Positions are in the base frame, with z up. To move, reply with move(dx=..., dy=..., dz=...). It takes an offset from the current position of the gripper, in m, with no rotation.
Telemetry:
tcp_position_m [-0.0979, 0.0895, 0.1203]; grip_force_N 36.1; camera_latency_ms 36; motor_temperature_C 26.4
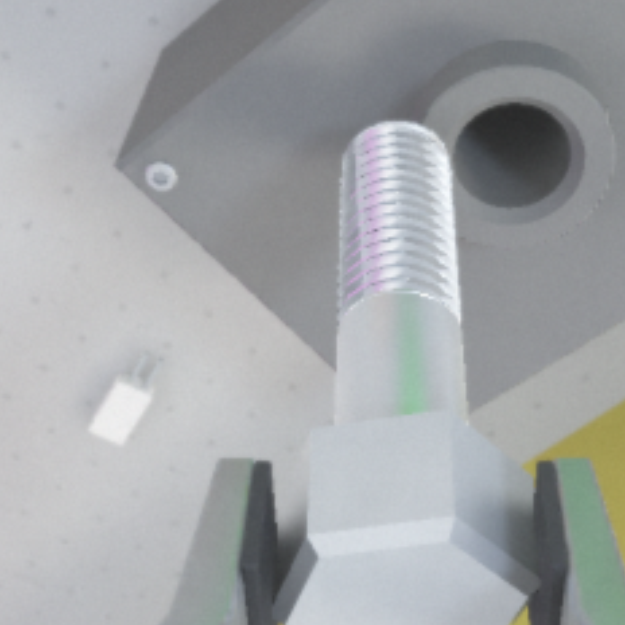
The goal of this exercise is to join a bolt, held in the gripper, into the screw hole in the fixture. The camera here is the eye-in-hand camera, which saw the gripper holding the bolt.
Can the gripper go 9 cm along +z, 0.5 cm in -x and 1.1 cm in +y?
move(dx=-0.0050, dy=0.0110, dz=0.0900)
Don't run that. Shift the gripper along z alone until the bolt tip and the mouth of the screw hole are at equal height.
move(dx=0.0000, dy=0.0000, dz=-0.0011)
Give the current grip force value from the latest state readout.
36.1 N
